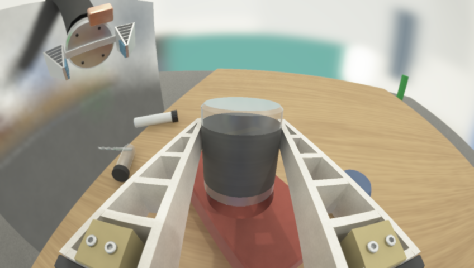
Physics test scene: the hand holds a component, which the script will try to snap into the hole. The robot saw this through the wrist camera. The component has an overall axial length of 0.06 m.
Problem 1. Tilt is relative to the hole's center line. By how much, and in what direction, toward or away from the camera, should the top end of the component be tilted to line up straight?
11.8° toward the camera
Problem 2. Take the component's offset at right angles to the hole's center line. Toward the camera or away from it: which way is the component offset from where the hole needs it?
Toward
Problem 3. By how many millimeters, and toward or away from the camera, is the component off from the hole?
10.8 mm toward the camera.
